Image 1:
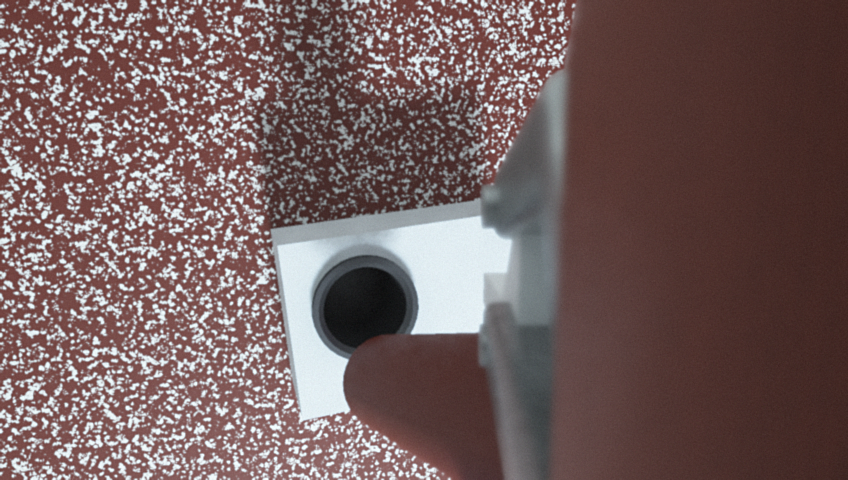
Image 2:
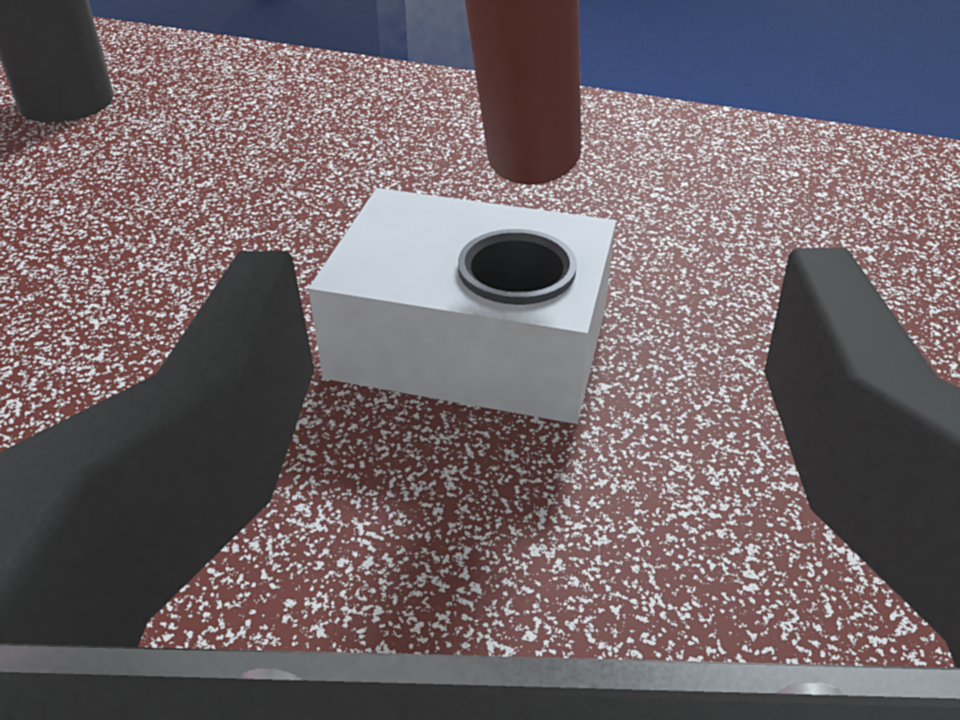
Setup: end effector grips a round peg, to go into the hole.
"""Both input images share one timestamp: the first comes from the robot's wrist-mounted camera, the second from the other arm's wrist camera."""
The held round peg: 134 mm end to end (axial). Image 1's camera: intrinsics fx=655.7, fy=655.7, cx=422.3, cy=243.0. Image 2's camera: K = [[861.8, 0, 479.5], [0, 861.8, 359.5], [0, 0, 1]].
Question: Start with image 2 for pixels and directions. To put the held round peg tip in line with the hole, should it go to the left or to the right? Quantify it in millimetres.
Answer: left, 3.9 mm
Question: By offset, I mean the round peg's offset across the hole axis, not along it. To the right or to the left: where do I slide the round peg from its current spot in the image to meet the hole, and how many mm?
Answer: To the left, 3.9 mm
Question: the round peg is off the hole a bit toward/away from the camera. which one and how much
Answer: away, 14.5 mm
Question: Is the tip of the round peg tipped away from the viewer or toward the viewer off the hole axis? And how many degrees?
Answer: away, 17°
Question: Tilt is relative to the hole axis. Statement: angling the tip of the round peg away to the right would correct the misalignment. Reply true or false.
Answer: false
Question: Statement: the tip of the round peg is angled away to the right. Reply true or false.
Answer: true
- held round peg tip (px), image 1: (389, 381)
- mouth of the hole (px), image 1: (366, 309)
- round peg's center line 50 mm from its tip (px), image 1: (435, 394)
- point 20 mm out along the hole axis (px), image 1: (378, 325)
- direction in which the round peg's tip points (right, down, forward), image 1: [-0.28, 0.14, 0.95]
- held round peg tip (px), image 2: (534, 150)
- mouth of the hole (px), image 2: (517, 261)
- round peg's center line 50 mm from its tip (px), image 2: (522, 14)
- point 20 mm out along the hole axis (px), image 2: (519, 208)
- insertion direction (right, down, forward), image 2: [0.00, 0.75, 0.66]
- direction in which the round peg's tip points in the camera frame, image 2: [0.11, 0.53, 0.84]
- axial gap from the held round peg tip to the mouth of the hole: 33.1 mm
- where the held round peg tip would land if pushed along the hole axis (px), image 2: (529, 237)
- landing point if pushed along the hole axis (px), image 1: (368, 348)
